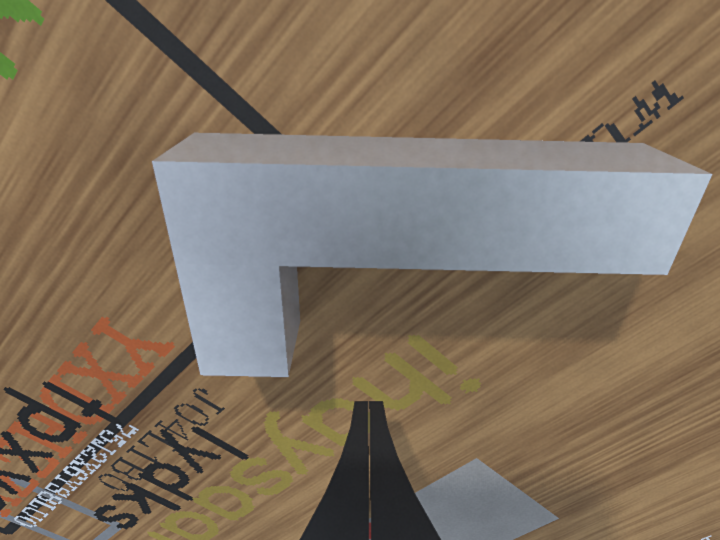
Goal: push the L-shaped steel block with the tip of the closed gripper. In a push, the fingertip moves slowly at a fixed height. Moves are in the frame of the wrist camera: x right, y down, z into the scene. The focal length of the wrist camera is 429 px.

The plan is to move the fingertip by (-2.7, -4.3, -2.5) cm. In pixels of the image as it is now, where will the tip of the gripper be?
(215, 205)

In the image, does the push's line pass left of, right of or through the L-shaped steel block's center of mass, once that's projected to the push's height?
Left of it

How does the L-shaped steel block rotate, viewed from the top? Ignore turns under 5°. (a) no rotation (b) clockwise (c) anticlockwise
b
